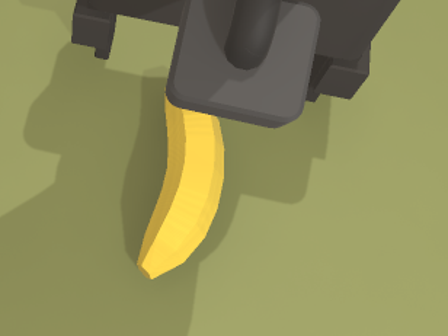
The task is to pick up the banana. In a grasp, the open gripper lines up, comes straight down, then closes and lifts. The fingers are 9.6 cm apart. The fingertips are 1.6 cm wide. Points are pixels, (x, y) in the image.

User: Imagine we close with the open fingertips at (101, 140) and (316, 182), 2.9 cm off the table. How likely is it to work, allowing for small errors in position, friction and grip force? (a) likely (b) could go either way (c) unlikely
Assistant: c
